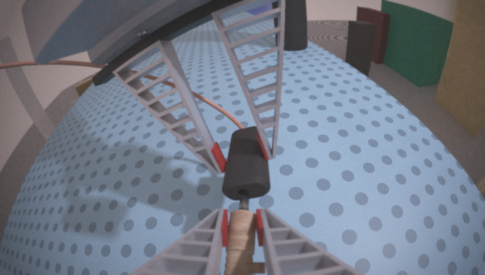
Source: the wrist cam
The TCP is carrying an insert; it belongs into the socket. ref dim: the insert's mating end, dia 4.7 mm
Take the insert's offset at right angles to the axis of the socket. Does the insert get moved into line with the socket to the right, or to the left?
left

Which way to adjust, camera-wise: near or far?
Near.

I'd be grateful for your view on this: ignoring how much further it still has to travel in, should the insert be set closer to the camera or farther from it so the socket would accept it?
closer

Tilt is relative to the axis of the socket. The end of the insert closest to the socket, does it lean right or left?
It leans right.

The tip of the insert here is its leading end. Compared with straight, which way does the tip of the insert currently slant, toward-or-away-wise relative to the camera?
Toward the camera
